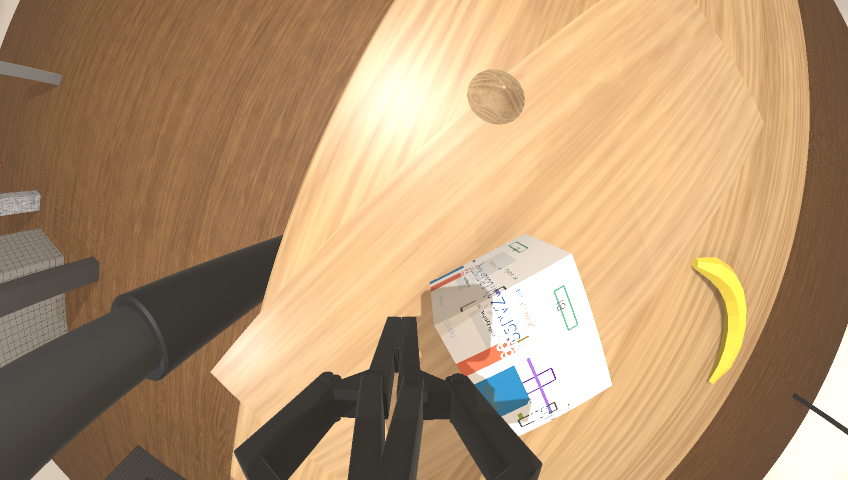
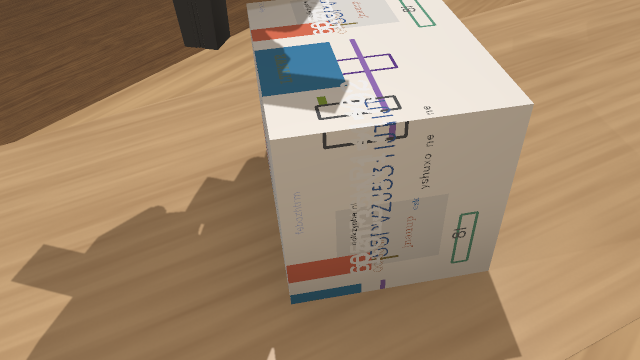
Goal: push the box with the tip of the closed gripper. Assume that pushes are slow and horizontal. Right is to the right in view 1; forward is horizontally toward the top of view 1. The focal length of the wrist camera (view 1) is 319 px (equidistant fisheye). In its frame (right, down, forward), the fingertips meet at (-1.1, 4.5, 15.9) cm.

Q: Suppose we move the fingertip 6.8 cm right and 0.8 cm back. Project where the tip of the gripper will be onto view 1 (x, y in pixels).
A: (528, 338)

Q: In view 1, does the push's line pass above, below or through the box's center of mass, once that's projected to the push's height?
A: Above it

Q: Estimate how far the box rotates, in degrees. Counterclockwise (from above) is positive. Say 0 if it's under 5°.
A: -29

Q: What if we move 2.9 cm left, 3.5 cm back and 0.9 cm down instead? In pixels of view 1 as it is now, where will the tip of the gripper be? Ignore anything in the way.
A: (355, 372)

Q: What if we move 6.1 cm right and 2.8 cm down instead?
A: (506, 306)
